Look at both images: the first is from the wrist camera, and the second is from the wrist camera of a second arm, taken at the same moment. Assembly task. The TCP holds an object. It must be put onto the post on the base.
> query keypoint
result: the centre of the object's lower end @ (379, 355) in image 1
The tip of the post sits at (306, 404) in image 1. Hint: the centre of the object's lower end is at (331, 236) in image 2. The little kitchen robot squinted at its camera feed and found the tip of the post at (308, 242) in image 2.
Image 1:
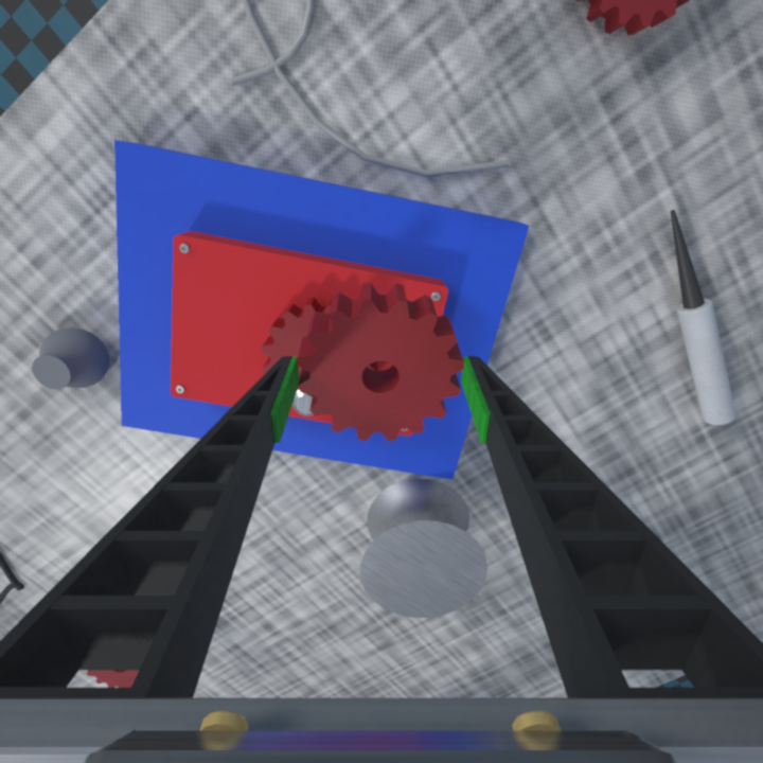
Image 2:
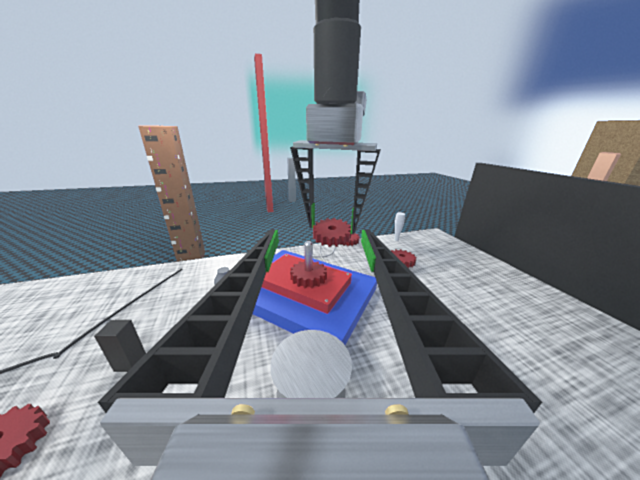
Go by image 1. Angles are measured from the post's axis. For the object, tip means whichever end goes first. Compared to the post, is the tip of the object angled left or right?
Left.

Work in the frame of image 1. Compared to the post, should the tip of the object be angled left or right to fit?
Right.

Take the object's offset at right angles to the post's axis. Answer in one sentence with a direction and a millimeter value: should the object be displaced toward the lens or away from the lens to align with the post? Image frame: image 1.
It should be displaced 27.4 mm away from the lens.

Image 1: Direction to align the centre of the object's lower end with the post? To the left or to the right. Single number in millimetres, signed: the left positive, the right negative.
23.5

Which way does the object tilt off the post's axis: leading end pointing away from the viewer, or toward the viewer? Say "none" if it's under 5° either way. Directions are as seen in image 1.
Toward
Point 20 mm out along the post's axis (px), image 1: (298, 429)
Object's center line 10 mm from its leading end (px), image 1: (380, 370)
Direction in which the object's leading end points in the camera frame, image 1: [-0.03, -0.54, 0.84]
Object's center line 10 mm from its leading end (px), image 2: (332, 230)
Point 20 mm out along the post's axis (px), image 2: (308, 229)
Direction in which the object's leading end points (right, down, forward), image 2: [0.01, 0.82, 0.57]
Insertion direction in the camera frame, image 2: [-0.02, 0.90, 0.43]
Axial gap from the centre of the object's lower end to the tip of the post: 4.8 mm
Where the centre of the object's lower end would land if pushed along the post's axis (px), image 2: (331, 239)
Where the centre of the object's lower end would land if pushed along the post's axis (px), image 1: (379, 351)
